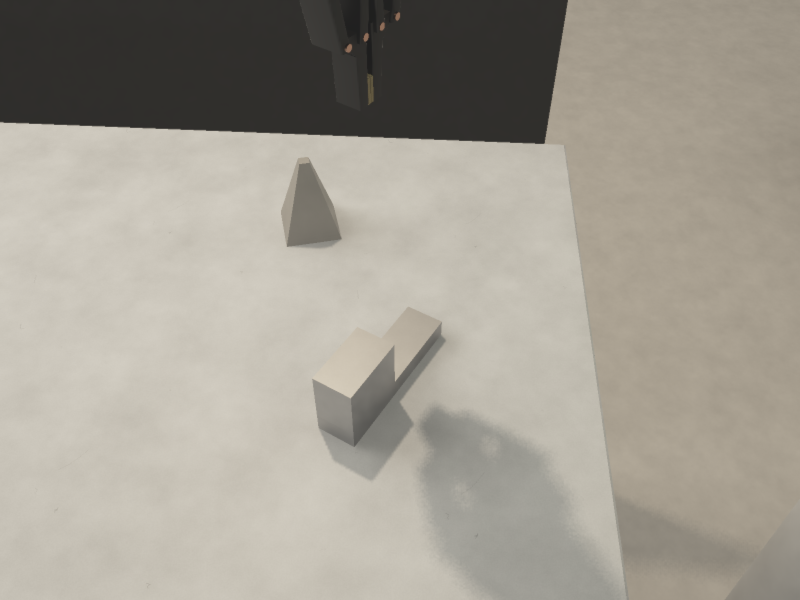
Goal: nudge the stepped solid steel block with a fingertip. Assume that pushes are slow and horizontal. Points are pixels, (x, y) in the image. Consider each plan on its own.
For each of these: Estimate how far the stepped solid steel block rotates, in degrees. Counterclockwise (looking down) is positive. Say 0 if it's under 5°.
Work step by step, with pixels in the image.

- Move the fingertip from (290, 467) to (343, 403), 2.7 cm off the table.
Center of mass: (368, 376)
The line of the push goes through the center of mass.
That leaves almost no lever to turn it.
Answer: 0

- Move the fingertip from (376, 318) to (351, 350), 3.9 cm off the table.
Center of mass: (368, 376)
Looking along the push, its line passes 1.5 cm right of the center of mass.
Pushing on the right turns it counterclockwise.
Answer: 9

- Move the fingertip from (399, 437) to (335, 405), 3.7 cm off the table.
Center of mass: (368, 376)
Looking along the push, its line passes 4.1 cm left of the center of mass.
Pushing on the left turns it clockwise.
Answer: -20
